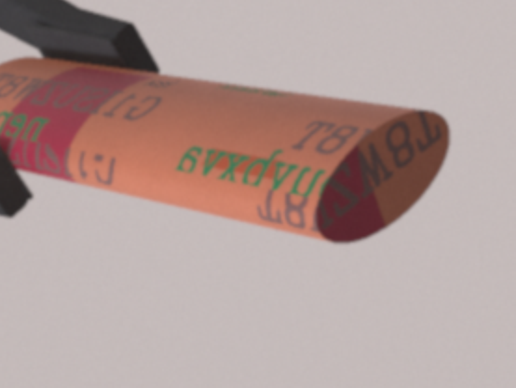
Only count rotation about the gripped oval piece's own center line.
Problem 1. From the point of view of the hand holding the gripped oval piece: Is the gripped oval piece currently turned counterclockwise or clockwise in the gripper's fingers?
Counterclockwise
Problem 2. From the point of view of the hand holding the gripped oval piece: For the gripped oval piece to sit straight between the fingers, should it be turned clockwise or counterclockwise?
Clockwise
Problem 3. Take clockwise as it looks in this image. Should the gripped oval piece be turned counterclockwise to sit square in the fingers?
Yes
